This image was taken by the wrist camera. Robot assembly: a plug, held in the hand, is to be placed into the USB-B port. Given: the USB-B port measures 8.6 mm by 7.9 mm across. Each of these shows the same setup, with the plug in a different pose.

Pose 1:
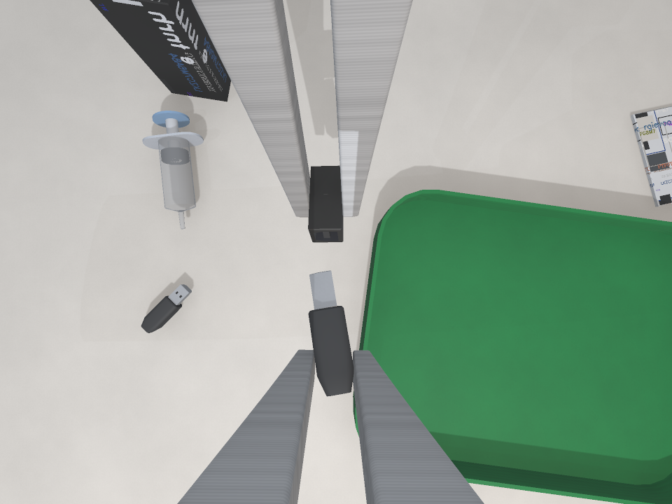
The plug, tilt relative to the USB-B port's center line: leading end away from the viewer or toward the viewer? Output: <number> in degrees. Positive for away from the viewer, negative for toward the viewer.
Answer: -3
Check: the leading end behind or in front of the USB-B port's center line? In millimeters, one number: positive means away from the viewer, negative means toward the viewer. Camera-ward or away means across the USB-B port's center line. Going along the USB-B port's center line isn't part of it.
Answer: 3
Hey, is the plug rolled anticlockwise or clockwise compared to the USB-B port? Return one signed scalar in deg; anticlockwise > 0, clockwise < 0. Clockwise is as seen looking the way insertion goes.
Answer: -4
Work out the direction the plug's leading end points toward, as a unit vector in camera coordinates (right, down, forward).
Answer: [-0.16, -0.95, 0.28]

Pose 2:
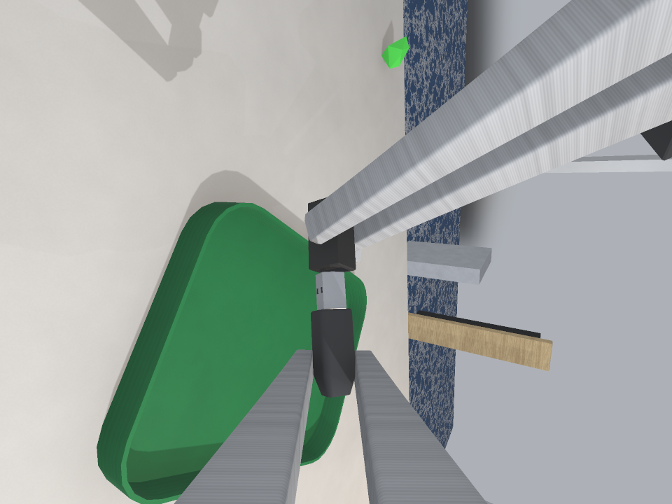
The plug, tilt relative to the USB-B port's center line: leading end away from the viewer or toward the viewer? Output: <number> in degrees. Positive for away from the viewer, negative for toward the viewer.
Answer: -5
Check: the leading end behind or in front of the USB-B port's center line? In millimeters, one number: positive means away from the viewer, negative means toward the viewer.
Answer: -1
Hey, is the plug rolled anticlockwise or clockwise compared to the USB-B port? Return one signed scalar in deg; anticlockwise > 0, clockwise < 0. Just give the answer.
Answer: 32
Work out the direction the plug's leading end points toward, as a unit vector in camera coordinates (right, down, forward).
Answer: [-0.06, -0.98, 0.21]

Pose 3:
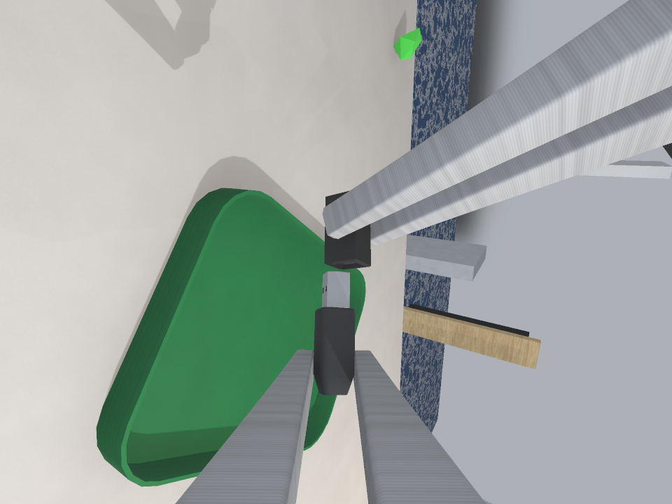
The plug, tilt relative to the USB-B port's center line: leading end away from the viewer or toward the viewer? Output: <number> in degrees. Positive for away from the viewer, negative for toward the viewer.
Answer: 1
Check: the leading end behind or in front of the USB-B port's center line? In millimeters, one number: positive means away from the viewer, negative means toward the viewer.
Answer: 2
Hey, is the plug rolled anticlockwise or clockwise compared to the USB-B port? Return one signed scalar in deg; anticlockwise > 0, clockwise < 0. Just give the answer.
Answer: 40
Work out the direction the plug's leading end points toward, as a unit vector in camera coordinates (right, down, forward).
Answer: [0.02, -0.96, 0.28]

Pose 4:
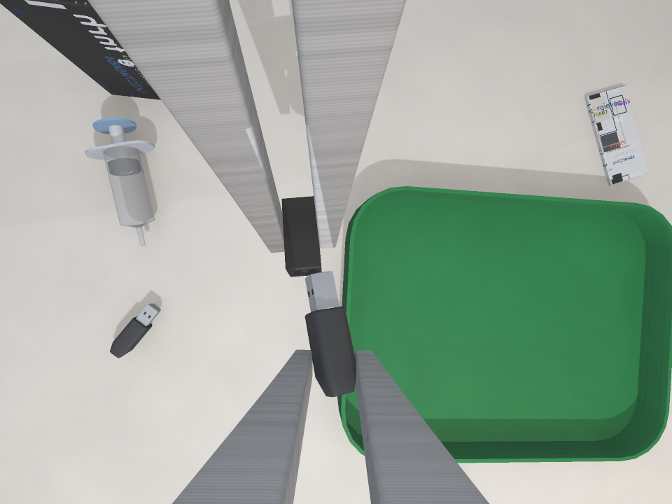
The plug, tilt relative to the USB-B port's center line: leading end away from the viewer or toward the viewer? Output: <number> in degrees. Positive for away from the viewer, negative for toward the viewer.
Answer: 0
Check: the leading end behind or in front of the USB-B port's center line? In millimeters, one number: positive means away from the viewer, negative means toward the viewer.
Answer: 2
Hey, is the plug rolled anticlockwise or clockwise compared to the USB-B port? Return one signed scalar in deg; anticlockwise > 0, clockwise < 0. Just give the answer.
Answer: -24
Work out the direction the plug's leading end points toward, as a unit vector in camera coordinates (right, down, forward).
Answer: [-0.19, -0.95, 0.24]
